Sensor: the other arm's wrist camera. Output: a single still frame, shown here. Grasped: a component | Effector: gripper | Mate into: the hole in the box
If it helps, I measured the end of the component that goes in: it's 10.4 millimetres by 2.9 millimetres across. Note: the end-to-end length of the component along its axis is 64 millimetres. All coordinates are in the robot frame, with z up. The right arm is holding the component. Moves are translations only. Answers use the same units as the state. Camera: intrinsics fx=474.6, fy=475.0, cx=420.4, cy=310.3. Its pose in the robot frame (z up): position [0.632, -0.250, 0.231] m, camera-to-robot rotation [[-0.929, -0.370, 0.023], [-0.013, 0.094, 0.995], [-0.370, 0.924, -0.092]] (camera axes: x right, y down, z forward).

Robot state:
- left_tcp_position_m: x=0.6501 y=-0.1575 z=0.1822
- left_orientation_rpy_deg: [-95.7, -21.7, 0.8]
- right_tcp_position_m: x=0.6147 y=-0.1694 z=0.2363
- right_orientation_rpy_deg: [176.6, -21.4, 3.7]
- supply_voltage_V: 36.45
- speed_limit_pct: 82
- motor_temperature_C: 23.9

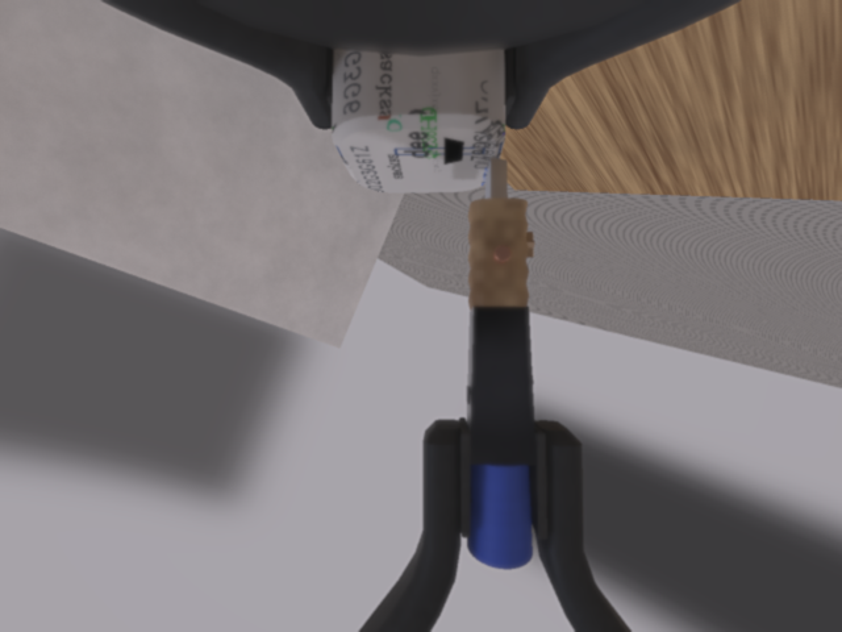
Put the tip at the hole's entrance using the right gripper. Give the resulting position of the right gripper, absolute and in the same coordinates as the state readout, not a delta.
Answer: x=0.6225 y=-0.1726 z=0.2377
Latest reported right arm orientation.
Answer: [176.6, -21.4, 3.7]
